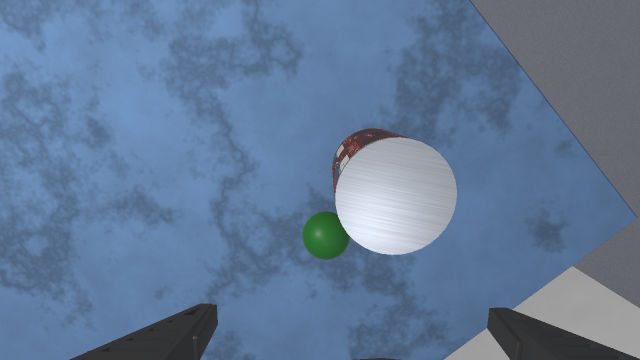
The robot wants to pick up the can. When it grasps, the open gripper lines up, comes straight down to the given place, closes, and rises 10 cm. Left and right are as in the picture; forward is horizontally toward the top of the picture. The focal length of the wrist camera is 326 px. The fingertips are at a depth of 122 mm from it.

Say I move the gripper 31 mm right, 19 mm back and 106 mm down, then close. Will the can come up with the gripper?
No.

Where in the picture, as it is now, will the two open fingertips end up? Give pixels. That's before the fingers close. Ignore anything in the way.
(312, 247) and (456, 249)
